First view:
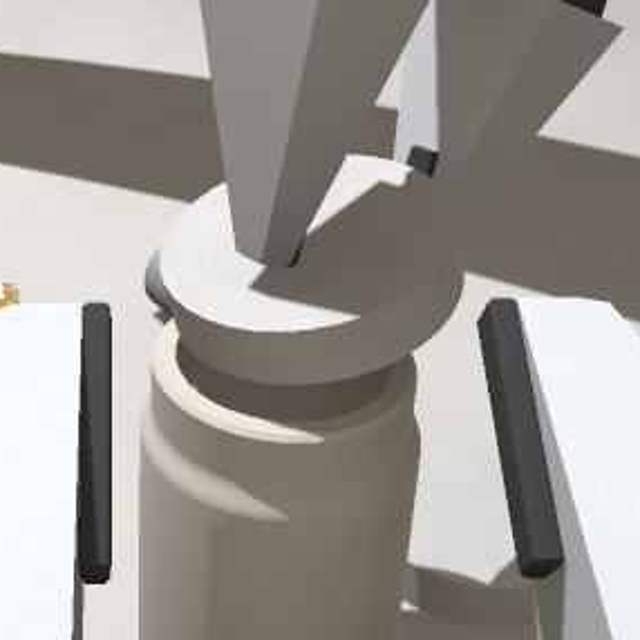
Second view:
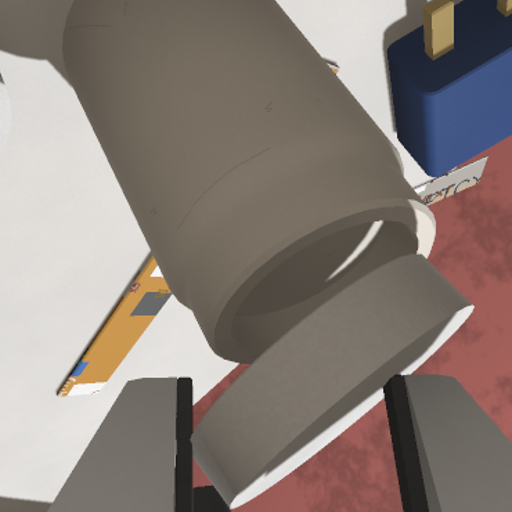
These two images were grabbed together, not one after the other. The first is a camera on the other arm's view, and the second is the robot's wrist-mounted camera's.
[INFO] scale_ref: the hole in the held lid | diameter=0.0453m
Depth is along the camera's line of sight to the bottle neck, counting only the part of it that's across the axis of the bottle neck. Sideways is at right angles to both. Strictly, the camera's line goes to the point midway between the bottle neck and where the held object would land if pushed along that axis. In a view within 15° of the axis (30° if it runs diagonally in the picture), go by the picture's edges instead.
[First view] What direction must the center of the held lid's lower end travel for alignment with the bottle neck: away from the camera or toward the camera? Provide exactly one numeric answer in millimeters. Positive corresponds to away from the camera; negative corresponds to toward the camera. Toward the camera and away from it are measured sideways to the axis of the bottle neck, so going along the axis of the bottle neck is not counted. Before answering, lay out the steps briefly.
The first view: leading end at (315, 286), bottle neck at (283, 354)
The second view: leading end at (308, 358), bottle neck at (325, 294)
Let g be the gap along the axis, d the offset away from the first view's camera, and s the offset to the right in the first view
s ≈ 4.6 mm
In the first view it looks 12.0 mm out along the axis: 0.83 g + 0.56 d - 0.01 s = 12.0
In the second view it looks -8.1 mm across the axis (right is positive): -0.97 d - 0.24 s = -8.1
Solving: g = 9.6 mm, d = 7.2 mm
=> -7.2
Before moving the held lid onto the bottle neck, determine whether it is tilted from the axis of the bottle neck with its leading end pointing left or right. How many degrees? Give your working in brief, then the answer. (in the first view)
Leading end at (315, 286)
10 mm back along its center line: (305, 239)
If it were straight, that would be at (319, 235)
The difference has a component of 13.5 px left
At about 6.04 px/mm, that's 13.5 / 6.04 = 2.2 mm
Its tail end leans asin(2.2 / 10) = 13° that way, so its leading end points right
=> 13° right
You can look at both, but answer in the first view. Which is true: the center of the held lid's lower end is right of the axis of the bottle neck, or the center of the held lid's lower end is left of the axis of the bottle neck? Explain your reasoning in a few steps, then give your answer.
Leading end at (315, 286), bottle neck at (283, 354)
Gap along the axis ≈ 9.6 mm
Pushed straight on, it lands at (311, 333)
Its miss has a component of 26.9 px right
Scale that way ≈ 5.88 px/mm
Offset = 26.9 / 5.88 = 4.6 mm
=> right
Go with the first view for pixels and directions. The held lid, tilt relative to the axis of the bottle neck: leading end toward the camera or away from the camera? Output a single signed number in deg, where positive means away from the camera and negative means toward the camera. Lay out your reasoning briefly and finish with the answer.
Leading end at (315, 286)
10 mm back along its center line: (305, 239)
If it were straight, that would be at (319, 235)
The difference has a component of 3.4 px toward the camera
At about 2.87 px/mm, that's 3.4 / 2.87 = 1.2 mm
Its tail end leans asin(1.2 / 10) = 7° that way, so its leading end points away from the camera
=> 7
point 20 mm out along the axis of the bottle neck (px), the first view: (290, 252)
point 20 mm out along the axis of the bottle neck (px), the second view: (386, 390)
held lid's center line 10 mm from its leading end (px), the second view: (348, 405)
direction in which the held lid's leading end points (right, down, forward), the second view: [-0.60, -0.72, 0.35]
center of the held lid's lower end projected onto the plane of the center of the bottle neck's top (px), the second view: (281, 313)
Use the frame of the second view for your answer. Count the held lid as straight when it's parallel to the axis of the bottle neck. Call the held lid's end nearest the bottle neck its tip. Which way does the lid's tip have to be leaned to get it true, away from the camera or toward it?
Away
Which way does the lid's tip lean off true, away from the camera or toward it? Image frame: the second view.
Toward
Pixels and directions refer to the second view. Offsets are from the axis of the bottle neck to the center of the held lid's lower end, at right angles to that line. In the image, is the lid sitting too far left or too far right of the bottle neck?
Left
